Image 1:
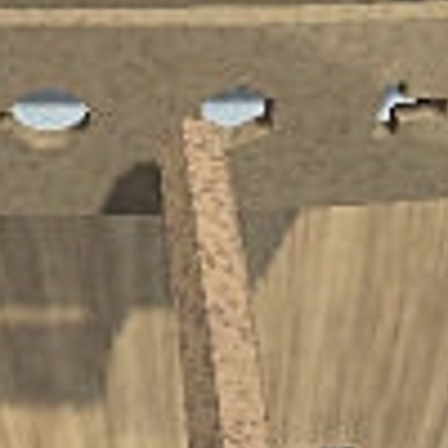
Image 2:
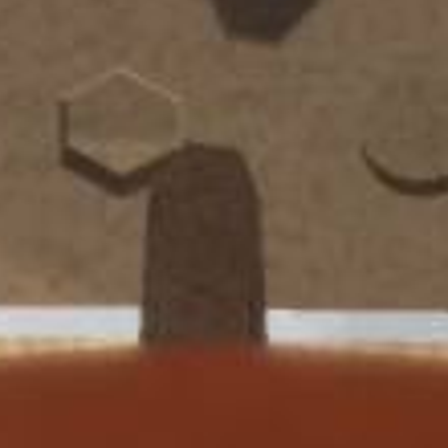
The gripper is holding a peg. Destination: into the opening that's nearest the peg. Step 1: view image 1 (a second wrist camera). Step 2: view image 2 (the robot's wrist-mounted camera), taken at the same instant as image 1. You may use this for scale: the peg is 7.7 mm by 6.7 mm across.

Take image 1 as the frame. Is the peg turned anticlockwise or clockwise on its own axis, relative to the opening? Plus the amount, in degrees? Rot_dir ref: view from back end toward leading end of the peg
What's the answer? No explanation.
anticlockwise, 20°

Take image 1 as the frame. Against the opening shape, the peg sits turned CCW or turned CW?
CCW

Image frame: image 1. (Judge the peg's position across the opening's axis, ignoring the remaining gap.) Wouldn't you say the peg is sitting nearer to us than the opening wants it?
Yes
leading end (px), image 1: (191, 141)
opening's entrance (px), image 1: (236, 117)
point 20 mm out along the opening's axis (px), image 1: (261, 247)
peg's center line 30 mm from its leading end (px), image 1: (221, 363)
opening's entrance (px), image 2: (120, 133)
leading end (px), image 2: (204, 189)
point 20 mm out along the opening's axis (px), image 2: (108, 257)
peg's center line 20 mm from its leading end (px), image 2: (204, 324)
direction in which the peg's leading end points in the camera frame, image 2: [0.00, -0.48, 0.88]
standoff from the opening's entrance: 5.6 mm
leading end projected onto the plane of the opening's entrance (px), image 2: (204, 157)
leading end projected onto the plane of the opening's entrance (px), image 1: (186, 108)
